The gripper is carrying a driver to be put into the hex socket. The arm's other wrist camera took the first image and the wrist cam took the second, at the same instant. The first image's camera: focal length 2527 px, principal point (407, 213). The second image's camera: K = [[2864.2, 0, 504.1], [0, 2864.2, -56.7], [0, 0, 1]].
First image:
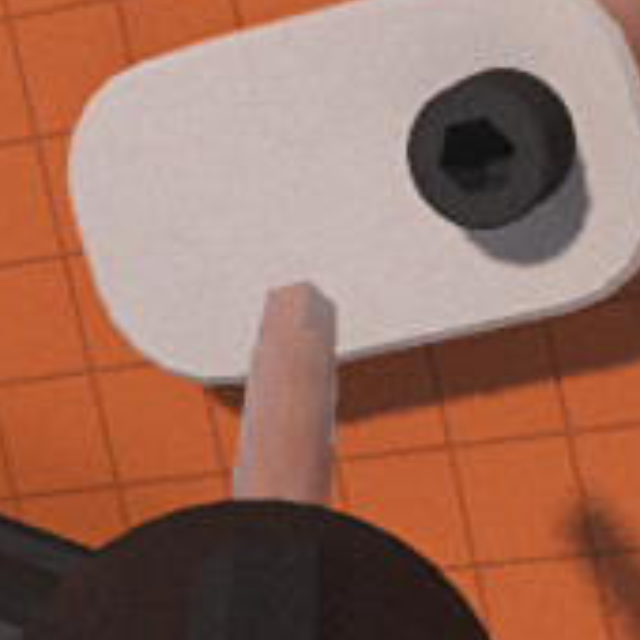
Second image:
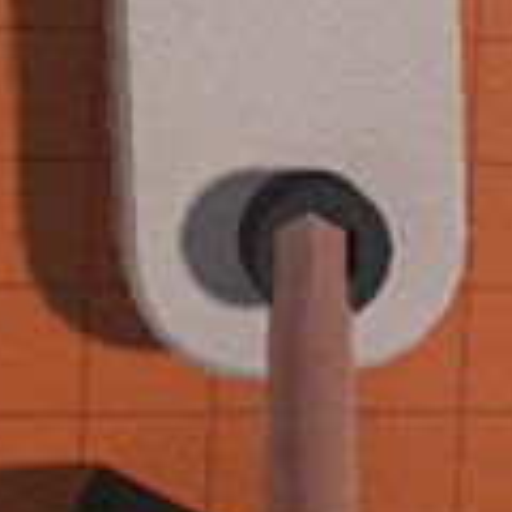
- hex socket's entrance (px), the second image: (321, 253)
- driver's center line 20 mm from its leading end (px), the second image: (309, 398)
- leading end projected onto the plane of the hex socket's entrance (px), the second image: (260, 186)
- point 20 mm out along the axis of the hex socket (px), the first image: (386, 212)
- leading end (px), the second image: (310, 245)
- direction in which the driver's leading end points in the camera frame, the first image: [-0.01, -0.28, 0.96]
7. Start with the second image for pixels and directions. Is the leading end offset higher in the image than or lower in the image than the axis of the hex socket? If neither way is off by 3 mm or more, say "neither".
higher
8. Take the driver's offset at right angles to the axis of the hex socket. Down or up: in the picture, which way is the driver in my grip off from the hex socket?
up
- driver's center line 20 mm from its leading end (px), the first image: (288, 422)
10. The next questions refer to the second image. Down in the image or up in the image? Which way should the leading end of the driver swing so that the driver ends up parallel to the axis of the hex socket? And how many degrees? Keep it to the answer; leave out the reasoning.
down, 18°
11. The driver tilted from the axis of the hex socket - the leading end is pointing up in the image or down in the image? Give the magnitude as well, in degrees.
up, 18°
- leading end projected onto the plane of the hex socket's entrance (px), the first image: (425, 232)
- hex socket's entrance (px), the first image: (476, 157)
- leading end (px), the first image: (298, 316)
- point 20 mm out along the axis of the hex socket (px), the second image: (364, 303)
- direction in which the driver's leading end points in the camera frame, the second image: [-0.06, -0.38, 0.92]
